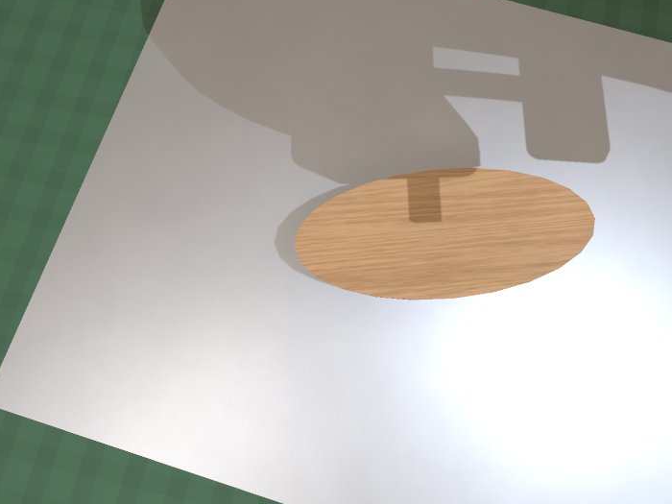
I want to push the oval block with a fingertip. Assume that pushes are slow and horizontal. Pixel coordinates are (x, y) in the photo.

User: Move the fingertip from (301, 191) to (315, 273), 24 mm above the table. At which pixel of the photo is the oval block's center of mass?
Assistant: (440, 236)

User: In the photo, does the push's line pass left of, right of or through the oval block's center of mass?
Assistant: Left of it

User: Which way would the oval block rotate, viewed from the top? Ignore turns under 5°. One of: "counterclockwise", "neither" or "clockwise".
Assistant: counterclockwise
